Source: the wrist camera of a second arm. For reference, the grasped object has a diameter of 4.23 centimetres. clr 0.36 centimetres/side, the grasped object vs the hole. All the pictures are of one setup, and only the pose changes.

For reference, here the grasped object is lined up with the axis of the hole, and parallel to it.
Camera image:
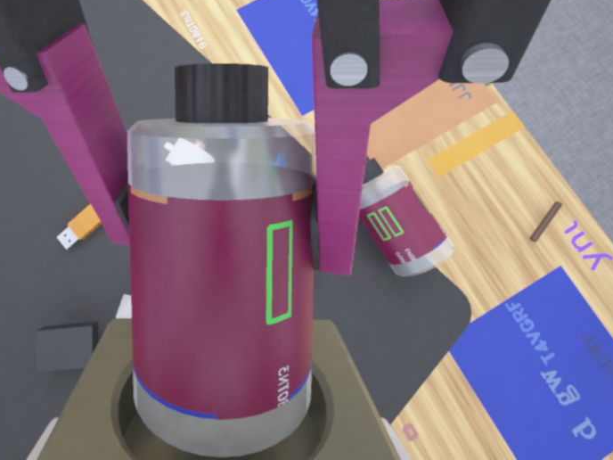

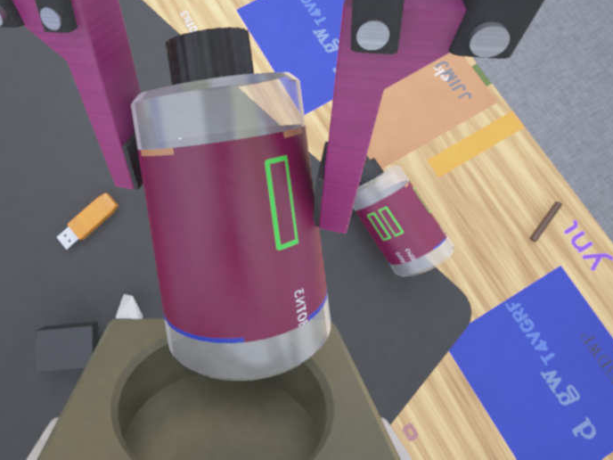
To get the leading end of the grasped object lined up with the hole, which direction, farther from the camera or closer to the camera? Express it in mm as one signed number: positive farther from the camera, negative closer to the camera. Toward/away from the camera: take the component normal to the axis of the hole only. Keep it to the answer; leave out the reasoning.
-8.6

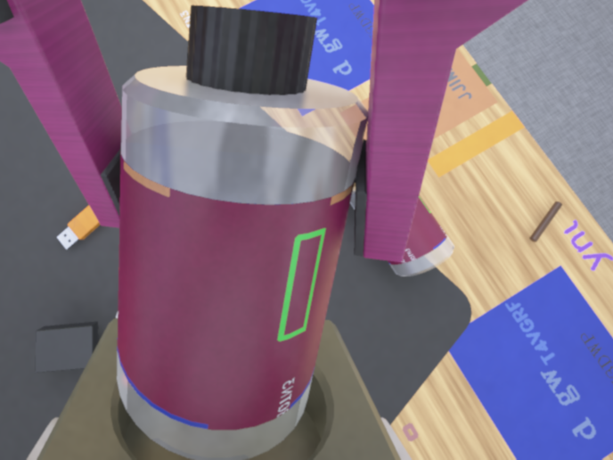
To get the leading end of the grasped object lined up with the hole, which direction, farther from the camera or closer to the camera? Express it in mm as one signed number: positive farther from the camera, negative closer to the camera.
6.1

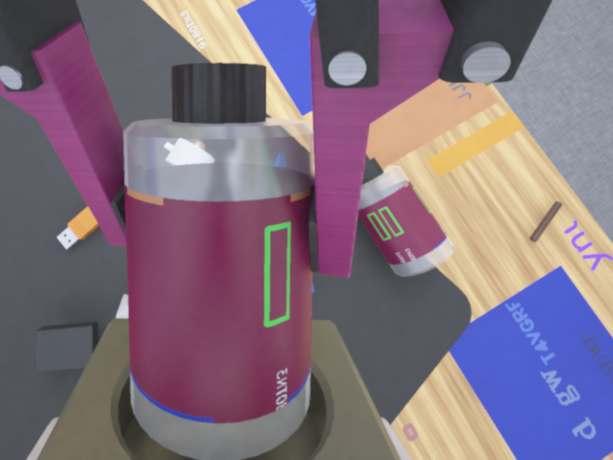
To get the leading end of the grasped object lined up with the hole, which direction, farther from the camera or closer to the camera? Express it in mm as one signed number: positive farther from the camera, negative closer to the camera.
0.9

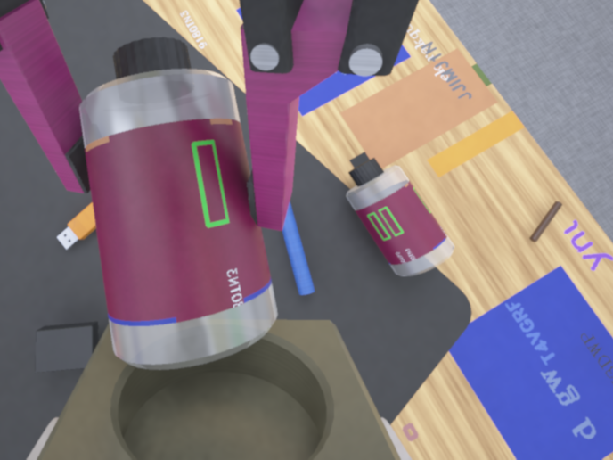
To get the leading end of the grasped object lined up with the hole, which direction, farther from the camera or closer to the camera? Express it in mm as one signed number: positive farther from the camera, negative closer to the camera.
-6.6

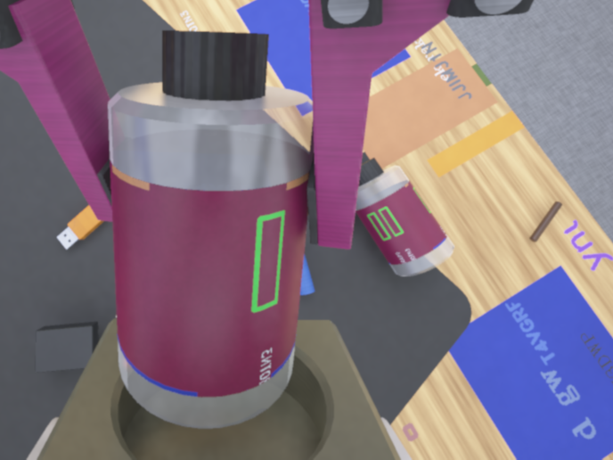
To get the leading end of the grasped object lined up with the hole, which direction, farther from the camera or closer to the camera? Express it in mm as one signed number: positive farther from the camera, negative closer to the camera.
-2.5

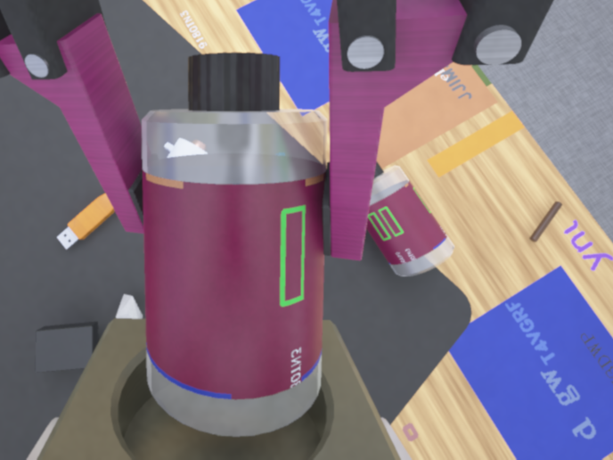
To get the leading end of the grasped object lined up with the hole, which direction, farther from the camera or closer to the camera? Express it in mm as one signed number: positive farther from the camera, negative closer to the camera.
-2.1

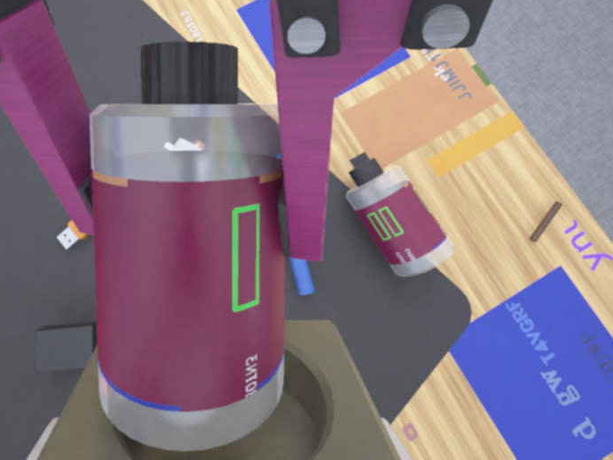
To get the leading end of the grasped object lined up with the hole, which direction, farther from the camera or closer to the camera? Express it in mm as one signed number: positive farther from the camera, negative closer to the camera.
2.4
